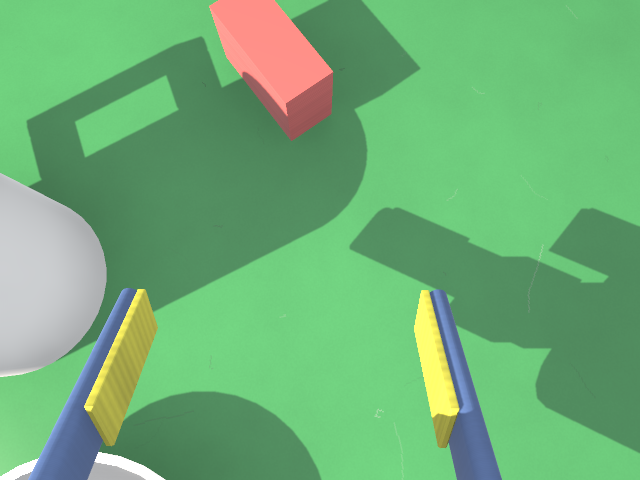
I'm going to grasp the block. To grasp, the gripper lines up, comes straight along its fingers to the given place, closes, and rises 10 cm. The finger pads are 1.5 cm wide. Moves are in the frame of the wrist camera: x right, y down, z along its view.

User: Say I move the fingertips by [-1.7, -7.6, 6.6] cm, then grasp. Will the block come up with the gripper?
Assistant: Yes.

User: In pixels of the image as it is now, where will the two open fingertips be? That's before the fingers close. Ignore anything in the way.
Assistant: [169, 100] and [341, 101]

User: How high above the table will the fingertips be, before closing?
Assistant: 0.8 cm
